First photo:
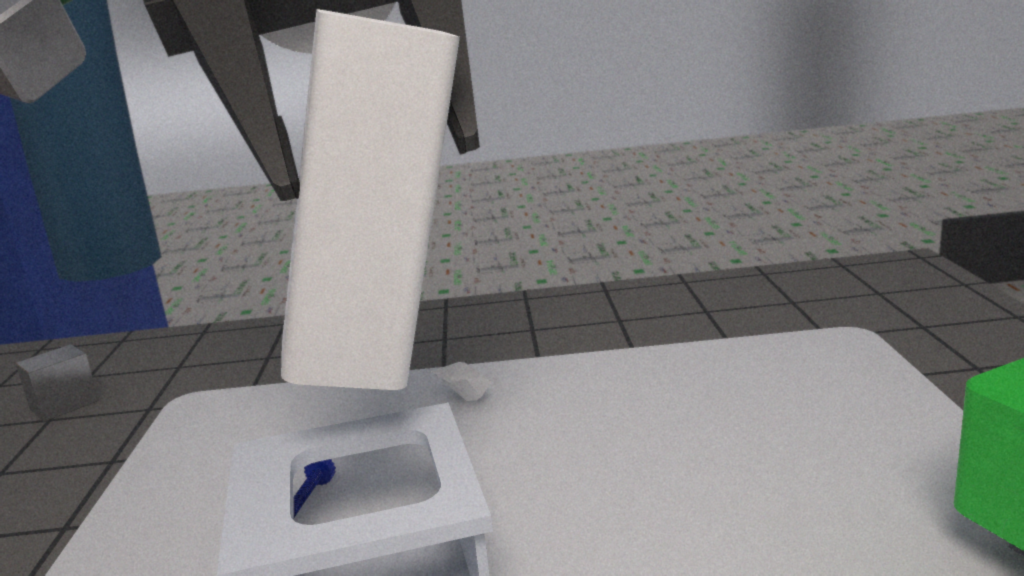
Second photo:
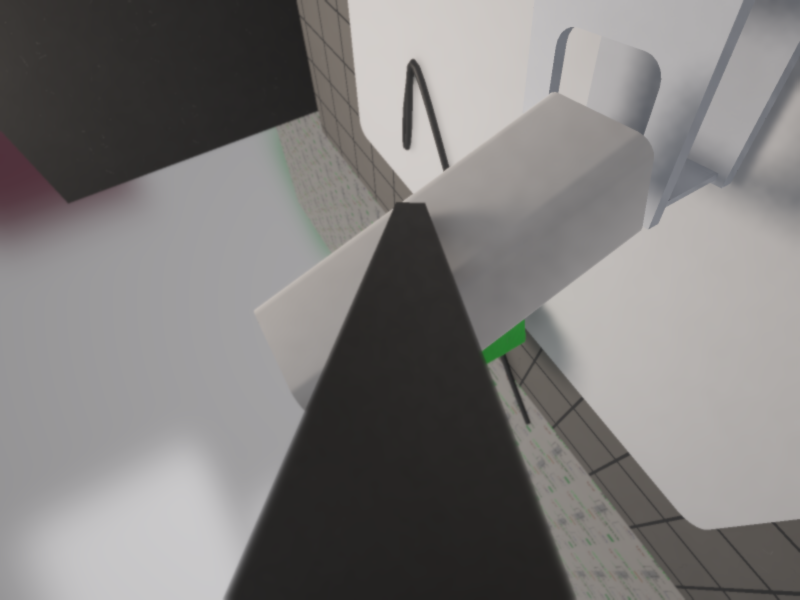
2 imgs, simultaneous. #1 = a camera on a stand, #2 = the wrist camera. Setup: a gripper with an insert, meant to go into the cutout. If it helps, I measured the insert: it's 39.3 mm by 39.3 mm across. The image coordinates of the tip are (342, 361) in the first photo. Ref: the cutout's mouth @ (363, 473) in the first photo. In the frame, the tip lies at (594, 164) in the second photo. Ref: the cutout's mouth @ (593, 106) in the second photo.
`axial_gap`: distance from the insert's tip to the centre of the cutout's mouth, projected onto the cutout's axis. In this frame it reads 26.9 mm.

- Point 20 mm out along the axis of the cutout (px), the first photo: (353, 416)
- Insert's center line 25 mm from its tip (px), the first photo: (352, 290)
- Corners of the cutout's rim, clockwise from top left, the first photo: (290, 452), (423, 426), (445, 497), (289, 530)
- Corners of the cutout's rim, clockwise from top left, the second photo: (559, 21), (669, 59), (626, 187), (542, 138)
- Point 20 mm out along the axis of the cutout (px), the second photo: (550, 125)
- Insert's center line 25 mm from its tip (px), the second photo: (530, 212)
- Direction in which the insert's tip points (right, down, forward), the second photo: [0.80, -0.60, 0.04]
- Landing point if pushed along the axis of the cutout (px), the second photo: (656, 134)
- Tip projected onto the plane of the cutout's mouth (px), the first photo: (355, 433)
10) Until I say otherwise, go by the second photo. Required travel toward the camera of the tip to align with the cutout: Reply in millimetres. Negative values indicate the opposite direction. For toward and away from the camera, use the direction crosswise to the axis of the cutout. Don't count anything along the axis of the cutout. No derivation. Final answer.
-20.1
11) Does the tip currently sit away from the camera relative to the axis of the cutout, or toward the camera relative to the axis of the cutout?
Toward
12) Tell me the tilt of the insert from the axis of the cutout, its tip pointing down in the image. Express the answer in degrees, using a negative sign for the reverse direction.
-11.2
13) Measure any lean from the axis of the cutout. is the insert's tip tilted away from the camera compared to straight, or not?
no
